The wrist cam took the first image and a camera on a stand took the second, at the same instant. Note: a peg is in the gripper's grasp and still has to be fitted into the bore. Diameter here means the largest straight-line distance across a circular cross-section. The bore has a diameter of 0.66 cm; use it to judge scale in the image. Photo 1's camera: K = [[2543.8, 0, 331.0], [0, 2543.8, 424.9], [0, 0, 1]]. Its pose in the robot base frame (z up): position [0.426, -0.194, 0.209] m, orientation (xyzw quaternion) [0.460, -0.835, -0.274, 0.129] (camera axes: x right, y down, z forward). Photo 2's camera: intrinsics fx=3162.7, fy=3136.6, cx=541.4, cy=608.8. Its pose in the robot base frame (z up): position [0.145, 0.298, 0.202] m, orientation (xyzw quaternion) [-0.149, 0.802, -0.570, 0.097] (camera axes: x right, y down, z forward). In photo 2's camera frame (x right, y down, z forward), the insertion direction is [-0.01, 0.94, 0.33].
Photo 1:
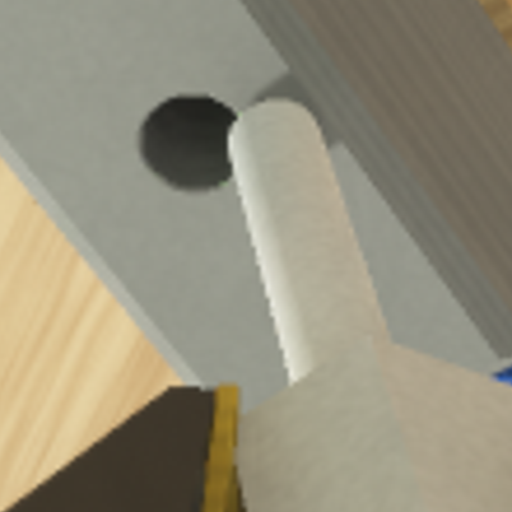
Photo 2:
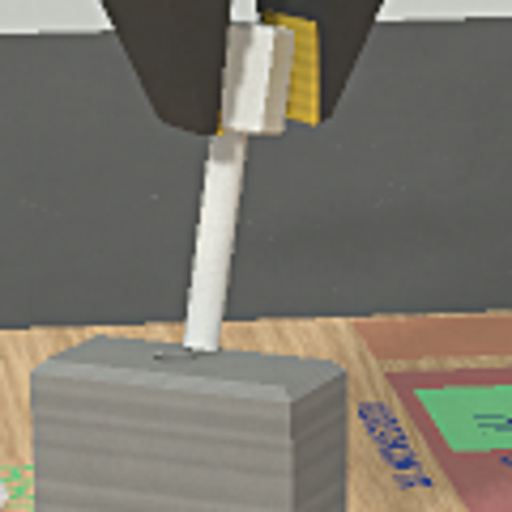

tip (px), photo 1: (274, 141)
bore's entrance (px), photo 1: (194, 143)
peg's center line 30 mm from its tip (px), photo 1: (355, 407)
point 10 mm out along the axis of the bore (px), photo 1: (180, 226)
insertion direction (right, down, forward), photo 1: [0.04, -0.58, 0.82]
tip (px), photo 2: (200, 347)
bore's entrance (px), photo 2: (175, 356)
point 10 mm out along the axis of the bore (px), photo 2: (174, 296)
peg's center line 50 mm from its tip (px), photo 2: (242, 37)
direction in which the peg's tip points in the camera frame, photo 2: [-0.15, 0.97, 0.20]
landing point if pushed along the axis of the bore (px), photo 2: (200, 351)
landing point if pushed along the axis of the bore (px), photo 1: (275, 135)

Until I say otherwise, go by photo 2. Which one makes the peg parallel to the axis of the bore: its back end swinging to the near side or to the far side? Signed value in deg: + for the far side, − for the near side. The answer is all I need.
-6.9

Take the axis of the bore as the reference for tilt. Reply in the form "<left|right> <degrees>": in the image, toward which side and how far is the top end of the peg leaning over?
right 8.9

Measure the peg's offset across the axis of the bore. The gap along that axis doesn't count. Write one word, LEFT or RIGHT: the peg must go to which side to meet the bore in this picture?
LEFT

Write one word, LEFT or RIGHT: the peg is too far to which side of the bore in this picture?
RIGHT

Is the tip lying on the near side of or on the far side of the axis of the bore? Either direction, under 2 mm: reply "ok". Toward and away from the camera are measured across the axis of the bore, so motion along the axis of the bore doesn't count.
far side
